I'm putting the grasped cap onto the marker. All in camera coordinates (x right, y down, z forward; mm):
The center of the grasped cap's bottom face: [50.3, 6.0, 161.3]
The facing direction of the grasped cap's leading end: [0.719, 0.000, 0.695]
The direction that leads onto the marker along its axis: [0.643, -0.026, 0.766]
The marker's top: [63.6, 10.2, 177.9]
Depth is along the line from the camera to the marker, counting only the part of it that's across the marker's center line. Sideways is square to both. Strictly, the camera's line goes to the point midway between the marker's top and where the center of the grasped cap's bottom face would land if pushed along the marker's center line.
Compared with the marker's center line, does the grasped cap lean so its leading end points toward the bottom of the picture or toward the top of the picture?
down
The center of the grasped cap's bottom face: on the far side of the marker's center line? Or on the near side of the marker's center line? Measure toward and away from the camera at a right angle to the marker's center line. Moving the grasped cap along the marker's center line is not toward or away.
near side
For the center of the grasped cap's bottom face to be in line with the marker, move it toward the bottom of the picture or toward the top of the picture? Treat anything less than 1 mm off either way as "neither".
down
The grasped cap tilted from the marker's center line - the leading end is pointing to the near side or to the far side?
near side
